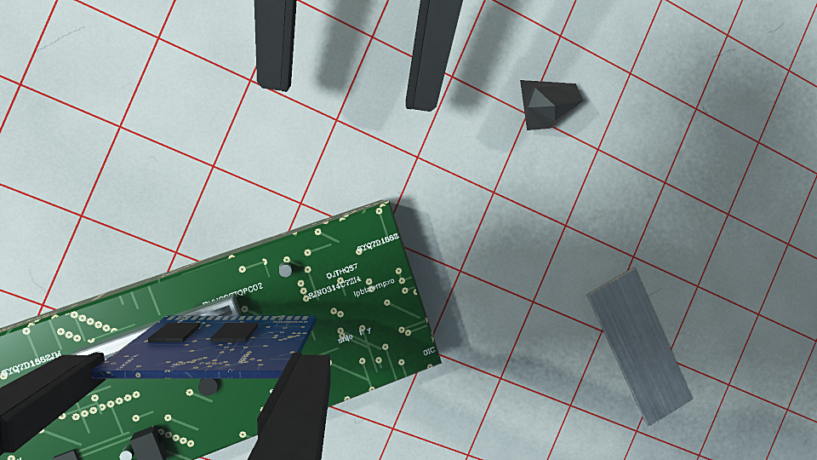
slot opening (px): [156, 335]
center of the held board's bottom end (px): [241, 318]
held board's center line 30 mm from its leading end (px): [204, 358]
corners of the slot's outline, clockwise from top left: [77, 358], [229, 304], [232, 314], [81, 367]
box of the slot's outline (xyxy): [77, 304, 232, 367]
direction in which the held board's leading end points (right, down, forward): [0.00, -0.14, 0.99]
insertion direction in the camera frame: [-0.20, -0.08, 0.98]
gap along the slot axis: 7 mm
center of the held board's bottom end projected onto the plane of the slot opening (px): [243, 313]
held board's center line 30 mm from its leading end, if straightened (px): [233, 348]
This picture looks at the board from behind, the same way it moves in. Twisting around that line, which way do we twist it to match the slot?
Counterclockwise.
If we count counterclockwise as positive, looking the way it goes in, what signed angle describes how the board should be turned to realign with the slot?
17.7°
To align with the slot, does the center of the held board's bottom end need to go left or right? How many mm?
left, 22 mm
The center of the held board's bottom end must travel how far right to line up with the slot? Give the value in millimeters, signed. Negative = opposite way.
-22
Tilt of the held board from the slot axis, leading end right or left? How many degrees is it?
right, 11.7°
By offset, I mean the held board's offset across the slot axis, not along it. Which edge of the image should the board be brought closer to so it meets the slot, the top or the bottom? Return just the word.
bottom
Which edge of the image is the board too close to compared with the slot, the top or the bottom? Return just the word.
top
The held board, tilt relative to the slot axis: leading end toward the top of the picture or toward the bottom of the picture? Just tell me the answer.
up
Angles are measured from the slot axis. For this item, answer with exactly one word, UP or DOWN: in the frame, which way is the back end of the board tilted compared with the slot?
DOWN
